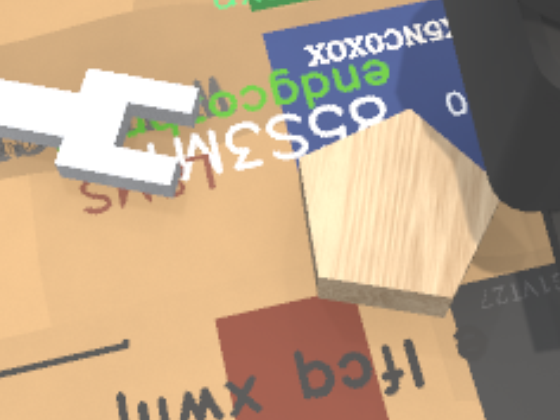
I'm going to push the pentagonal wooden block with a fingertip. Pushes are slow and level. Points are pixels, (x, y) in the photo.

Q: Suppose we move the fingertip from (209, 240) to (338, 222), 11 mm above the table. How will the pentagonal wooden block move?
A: It slides along with almost no turn.
